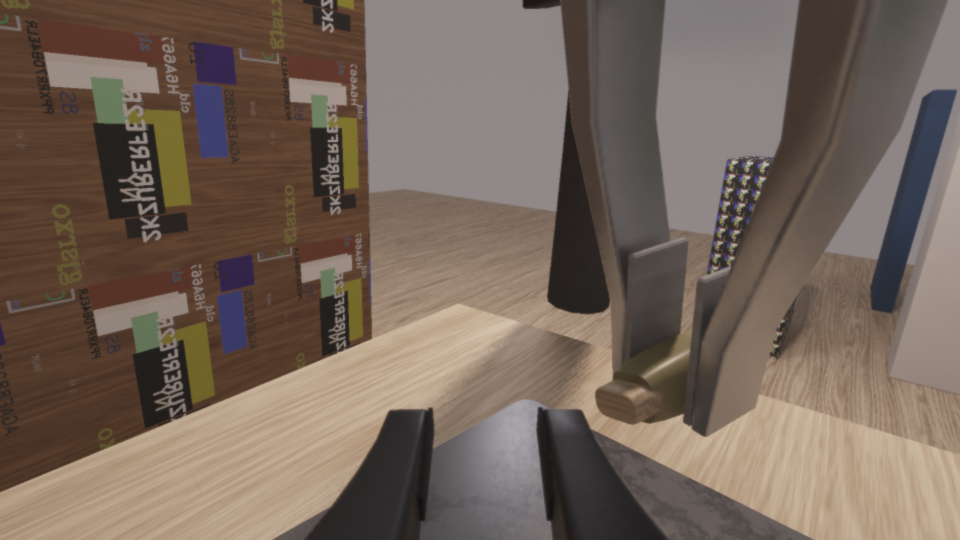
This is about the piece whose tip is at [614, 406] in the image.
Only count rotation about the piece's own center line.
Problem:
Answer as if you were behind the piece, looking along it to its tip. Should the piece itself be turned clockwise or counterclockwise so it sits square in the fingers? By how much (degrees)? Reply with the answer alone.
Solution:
counterclockwise, 16.9 degrees
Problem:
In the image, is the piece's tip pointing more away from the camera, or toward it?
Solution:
toward
